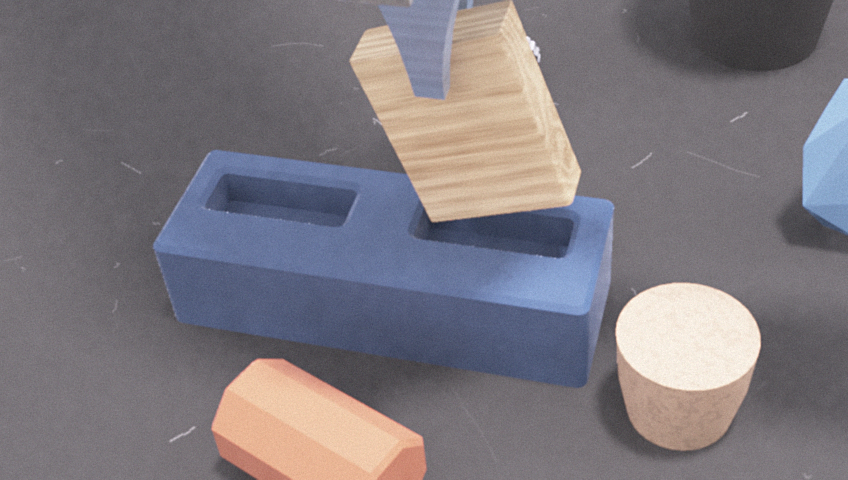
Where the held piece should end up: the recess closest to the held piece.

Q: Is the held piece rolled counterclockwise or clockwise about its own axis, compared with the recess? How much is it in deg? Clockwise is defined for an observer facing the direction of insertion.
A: 0°
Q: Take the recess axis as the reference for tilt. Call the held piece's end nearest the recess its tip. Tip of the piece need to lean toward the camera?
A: No
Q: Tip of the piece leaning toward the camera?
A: Yes
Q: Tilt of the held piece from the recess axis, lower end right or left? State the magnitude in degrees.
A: right, 18°
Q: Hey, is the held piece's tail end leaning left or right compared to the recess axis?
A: left
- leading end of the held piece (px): (505, 196)
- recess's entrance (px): (493, 224)
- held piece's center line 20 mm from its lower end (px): (474, 129)
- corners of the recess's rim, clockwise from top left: (426, 195), (575, 214), (565, 255), (411, 233)
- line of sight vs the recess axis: 46°
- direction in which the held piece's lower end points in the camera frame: [0.38, 0.72, 0.58]
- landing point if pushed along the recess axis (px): (505, 218)
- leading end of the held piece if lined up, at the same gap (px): (492, 202)
